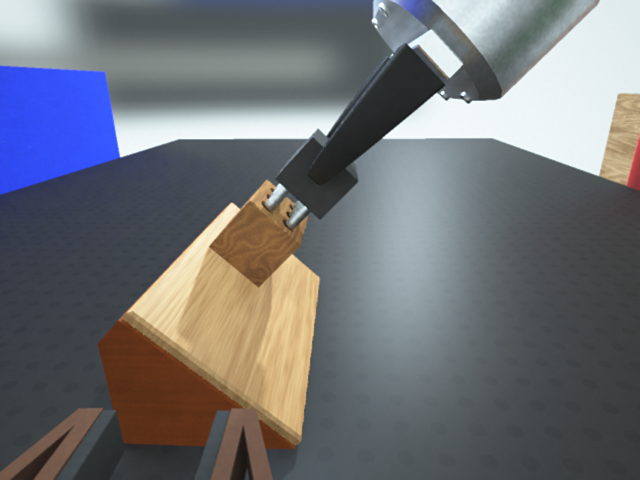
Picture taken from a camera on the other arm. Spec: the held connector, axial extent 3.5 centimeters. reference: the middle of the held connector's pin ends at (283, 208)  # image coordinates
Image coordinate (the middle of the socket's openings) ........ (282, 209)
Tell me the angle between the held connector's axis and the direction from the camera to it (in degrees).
73°
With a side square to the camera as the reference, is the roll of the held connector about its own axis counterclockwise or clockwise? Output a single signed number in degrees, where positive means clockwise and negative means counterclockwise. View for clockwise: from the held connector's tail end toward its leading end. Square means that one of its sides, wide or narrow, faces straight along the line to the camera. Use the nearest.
-5
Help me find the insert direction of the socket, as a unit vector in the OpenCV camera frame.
[-0.68, 0.67, 0.29]
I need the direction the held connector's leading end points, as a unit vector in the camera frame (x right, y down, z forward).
[-0.68, 0.67, 0.29]
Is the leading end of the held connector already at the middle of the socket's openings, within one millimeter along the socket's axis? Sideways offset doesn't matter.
Yes
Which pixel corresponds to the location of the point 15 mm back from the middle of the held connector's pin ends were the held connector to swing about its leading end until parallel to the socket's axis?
(305, 185)
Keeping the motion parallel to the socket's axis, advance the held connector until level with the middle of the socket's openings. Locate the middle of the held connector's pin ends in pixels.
(282, 209)
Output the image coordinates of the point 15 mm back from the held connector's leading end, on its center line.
(305, 185)
